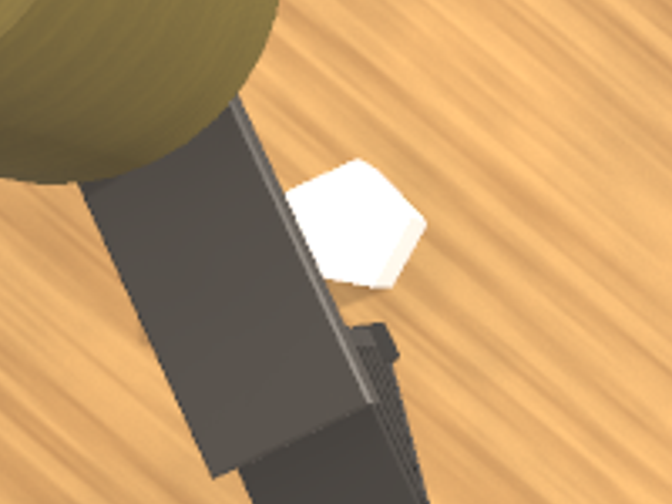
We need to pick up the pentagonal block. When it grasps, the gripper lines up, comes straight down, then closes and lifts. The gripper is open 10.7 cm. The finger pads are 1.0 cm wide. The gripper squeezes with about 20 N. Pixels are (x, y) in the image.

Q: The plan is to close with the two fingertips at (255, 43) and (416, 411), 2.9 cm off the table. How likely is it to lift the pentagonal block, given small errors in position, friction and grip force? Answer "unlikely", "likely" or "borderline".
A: borderline
